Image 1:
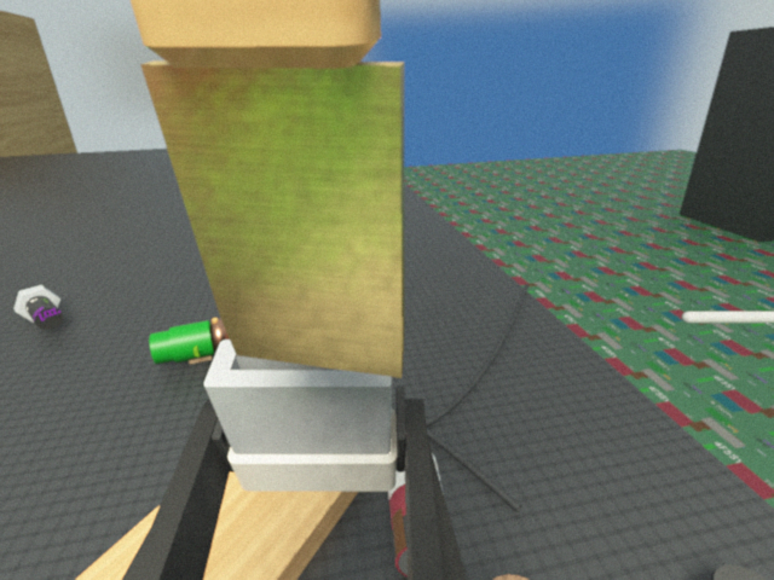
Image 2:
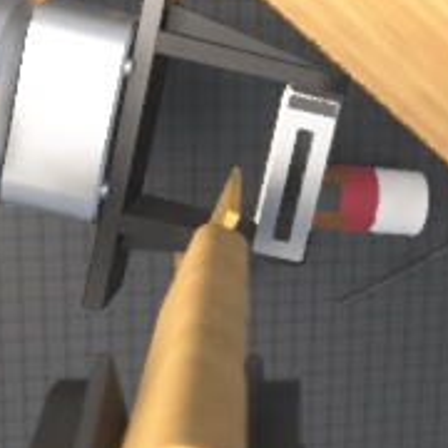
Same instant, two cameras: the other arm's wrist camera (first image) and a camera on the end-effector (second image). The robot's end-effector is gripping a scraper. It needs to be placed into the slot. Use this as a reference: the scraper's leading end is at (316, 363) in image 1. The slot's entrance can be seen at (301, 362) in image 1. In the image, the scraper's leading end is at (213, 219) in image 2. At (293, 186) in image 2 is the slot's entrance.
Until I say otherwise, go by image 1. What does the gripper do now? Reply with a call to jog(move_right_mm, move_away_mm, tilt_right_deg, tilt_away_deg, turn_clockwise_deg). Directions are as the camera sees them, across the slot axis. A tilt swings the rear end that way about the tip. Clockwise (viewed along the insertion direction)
jog(-2.5, 17.6, 0, -5, -12)
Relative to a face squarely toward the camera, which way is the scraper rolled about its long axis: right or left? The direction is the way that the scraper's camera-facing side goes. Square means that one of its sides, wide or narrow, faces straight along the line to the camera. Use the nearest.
left
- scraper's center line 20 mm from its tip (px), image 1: (298, 250)
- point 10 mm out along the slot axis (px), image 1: (295, 328)
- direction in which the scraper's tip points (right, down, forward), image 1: [0.02, 0.82, 0.58]
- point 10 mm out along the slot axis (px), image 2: (291, 196)
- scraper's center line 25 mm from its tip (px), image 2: (208, 252)
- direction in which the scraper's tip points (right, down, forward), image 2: [-0.08, -0.16, 0.98]
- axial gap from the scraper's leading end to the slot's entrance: 18.7 mm
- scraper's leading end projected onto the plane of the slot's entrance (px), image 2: (222, 198)
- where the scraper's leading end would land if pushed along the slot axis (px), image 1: (327, 431)
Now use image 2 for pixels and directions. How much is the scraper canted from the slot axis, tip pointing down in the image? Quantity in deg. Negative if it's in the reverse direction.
0.3
